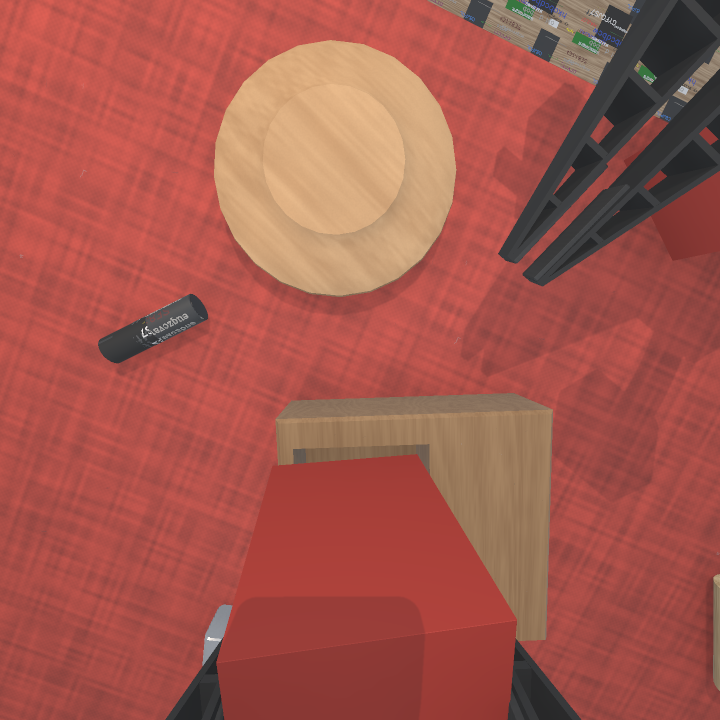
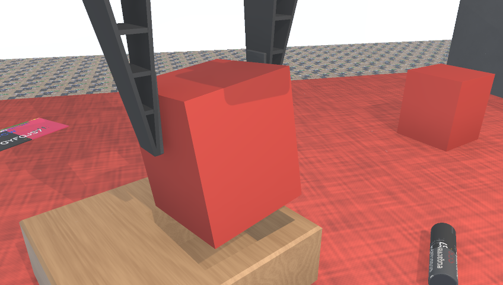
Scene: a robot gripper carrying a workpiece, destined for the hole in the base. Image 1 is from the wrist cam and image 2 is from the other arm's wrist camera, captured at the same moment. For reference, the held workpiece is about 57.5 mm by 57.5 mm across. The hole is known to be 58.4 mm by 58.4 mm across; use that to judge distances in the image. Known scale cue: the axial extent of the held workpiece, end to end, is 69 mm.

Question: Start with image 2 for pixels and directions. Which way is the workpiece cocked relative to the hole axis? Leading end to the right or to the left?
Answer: Right

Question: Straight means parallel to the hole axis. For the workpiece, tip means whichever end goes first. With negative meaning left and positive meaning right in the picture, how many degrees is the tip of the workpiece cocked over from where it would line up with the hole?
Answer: 8°

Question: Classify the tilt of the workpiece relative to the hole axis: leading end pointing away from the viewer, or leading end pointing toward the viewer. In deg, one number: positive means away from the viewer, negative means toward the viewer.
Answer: -1

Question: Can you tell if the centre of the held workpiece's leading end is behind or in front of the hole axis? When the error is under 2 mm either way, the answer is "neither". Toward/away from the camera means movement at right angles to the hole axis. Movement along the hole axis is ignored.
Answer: Behind

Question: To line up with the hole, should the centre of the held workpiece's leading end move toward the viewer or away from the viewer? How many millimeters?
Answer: 4 mm toward

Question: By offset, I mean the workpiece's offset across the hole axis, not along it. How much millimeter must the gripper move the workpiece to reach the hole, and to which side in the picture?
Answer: 5 mm to the left

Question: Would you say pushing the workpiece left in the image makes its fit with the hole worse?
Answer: No

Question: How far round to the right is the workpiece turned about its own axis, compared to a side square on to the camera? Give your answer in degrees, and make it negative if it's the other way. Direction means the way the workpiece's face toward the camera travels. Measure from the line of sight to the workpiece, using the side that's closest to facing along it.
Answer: 32

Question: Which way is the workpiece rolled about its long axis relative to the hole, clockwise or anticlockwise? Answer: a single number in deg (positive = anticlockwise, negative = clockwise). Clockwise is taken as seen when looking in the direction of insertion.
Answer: 0

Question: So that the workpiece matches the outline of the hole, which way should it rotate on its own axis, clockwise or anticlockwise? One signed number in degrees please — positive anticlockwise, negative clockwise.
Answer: 0
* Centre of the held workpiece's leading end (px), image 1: [348, 523]
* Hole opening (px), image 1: [363, 511]
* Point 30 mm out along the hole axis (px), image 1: [365, 560]
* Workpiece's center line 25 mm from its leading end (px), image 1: [354, 573]
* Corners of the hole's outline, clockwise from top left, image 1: [292, 449], [429, 444], [430, 570], [299, 575]
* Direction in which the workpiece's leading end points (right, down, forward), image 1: [-0.12, -0.19, 0.97]
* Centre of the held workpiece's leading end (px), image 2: [227, 200]
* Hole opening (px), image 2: [219, 216]
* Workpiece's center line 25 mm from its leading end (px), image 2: [219, 159]
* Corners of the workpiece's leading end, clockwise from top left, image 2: [155, 205], [235, 166], [301, 194], [215, 249]
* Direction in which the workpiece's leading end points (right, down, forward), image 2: [0.13, 0.91, 0.39]
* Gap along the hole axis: 7 mm
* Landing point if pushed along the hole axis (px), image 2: [227, 211]
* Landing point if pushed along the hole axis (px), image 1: [349, 513]
